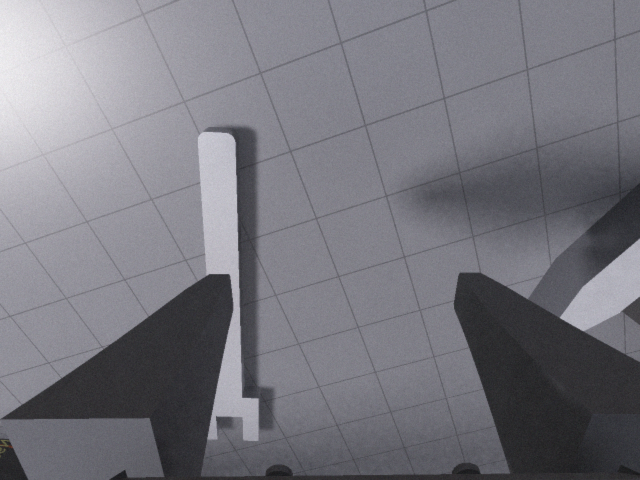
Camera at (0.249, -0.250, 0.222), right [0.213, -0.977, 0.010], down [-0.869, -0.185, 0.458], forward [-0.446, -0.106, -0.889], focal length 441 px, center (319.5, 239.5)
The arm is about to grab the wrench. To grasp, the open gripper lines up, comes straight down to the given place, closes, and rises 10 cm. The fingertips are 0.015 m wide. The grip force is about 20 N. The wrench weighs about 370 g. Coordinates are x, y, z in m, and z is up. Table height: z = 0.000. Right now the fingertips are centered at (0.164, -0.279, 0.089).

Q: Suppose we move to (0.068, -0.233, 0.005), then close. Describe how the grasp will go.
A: It's held firmly, and lifts cleanly.
